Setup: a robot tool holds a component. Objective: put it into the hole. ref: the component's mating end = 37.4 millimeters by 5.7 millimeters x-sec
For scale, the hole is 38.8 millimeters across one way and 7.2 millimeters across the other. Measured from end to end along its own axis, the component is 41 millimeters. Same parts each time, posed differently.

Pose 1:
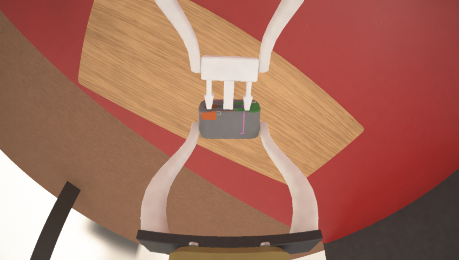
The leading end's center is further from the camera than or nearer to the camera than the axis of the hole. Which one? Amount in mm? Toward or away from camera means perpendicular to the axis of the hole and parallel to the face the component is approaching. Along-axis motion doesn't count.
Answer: 6.5 mm nearer
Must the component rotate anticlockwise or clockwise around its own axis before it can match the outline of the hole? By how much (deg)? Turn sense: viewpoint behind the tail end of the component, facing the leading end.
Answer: 0 degrees
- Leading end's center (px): (228, 108)

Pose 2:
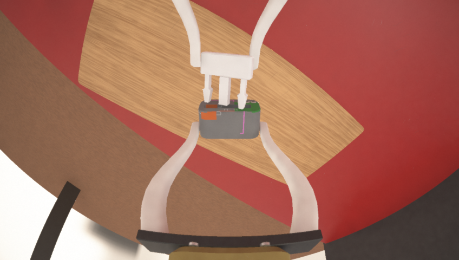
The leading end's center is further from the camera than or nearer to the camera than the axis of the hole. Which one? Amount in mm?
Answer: 1.7 mm nearer
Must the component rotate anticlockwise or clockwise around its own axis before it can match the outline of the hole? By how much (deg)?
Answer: 21 degrees anticlockwise
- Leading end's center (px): (224, 104)

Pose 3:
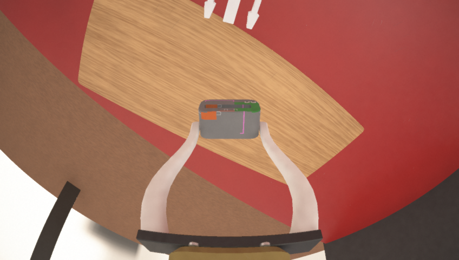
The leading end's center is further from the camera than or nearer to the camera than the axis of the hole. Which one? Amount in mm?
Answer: 7.1 mm nearer
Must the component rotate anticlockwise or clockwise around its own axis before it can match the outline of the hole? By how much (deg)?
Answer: 1 degree anticlockwise
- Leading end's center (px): (228, 21)

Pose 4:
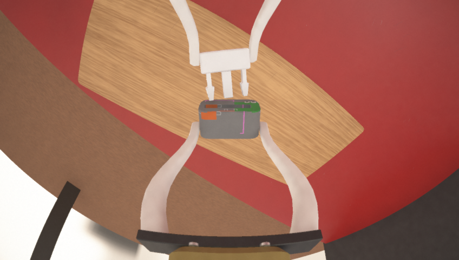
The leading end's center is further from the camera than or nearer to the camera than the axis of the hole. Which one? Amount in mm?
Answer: 11.9 mm further
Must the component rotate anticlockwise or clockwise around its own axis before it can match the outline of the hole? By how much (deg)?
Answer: 9 degrees clockwise
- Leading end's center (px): (228, 97)

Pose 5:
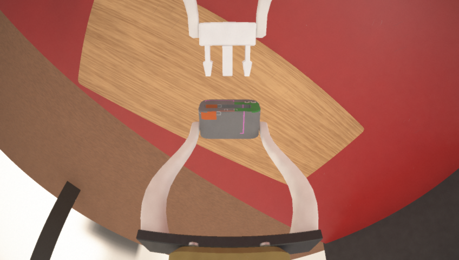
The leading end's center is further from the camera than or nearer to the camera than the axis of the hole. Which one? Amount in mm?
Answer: 0.0 mm
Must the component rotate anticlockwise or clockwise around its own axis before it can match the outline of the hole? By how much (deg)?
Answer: 0 degrees
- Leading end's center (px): (227, 75)

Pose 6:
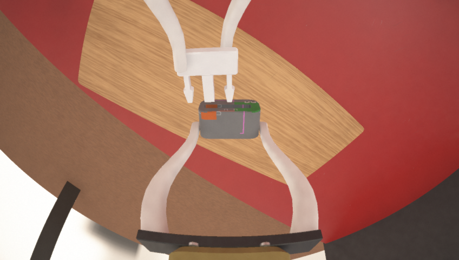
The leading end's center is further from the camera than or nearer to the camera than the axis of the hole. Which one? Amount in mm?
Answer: 10.2 mm nearer
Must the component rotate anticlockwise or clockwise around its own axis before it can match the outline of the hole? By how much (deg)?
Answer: 0 degrees
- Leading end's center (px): (209, 100)

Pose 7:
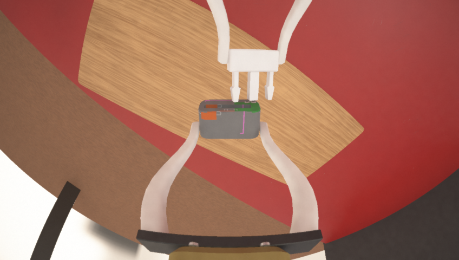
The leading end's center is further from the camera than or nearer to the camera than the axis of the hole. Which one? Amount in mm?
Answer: 1.4 mm further
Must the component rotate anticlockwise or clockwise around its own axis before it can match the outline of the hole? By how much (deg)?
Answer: 16 degrees clockwise
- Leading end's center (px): (252, 99)

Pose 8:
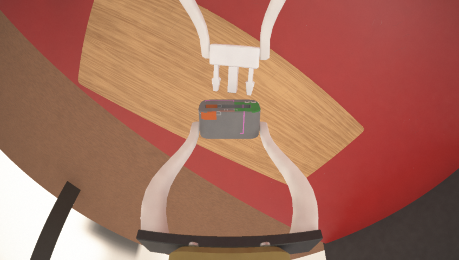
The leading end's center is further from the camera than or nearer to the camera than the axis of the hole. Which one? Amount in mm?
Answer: 14.5 mm further
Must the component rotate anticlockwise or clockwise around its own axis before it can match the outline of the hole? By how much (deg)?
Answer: 13 degrees anticlockwise
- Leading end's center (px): (232, 92)
